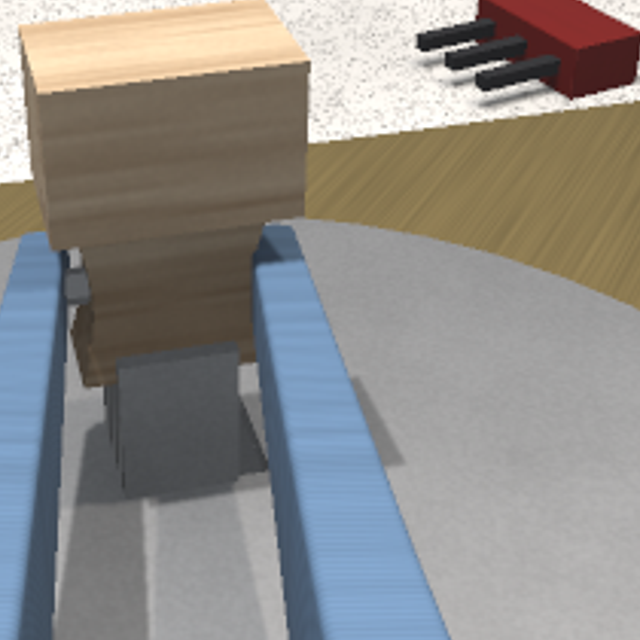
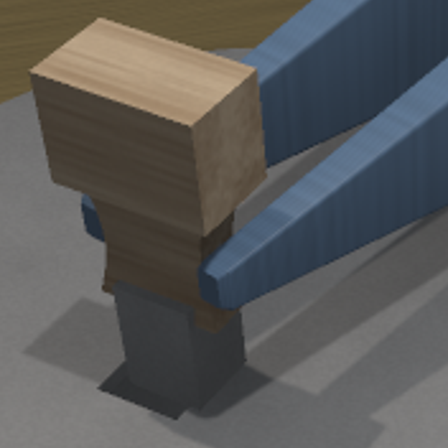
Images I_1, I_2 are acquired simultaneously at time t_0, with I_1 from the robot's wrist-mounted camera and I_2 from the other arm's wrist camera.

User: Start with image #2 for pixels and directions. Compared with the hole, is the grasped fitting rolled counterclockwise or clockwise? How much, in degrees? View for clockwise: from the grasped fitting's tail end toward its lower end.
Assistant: 0°
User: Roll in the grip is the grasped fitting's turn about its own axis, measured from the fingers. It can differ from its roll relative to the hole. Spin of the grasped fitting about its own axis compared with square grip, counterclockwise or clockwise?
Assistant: Counterclockwise
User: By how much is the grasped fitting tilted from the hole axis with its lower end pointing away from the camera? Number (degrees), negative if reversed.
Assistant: 0
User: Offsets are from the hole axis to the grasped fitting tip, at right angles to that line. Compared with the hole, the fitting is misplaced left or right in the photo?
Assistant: Right
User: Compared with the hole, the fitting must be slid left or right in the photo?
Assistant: Left
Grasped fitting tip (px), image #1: (170,453)
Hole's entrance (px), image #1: (193,437)
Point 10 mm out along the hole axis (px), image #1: (192,367)
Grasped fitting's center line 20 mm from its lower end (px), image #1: (165,307)
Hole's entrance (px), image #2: (163,376)
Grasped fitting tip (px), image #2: (189,374)
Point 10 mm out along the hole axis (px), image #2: (154,323)
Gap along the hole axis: 0.2 mm
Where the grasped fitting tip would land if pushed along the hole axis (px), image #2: (189,375)
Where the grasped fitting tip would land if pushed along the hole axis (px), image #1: (170,454)
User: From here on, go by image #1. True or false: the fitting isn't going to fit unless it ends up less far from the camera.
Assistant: False
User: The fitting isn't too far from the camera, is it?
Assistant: No, it isn't.
